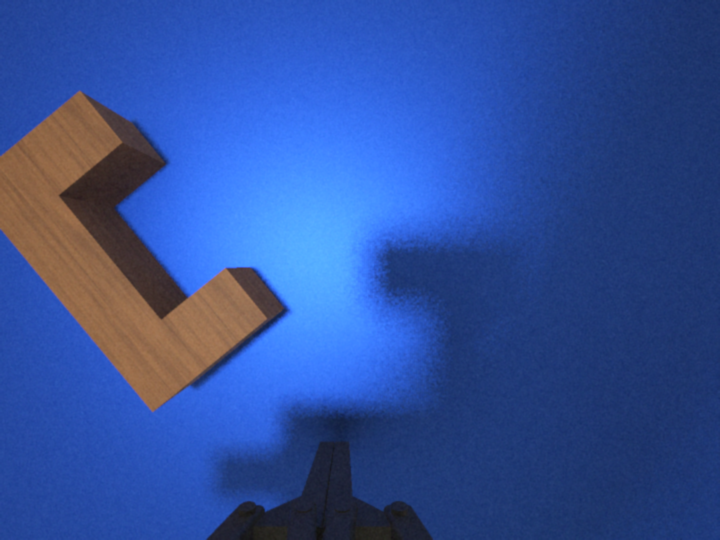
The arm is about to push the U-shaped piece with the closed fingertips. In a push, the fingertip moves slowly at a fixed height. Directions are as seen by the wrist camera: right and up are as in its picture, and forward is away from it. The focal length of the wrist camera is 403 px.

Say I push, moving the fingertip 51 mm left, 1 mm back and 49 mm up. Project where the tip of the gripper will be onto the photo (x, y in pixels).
(198, 330)

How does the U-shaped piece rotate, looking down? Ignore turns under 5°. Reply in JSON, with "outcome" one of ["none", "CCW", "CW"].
{"outcome": "none"}
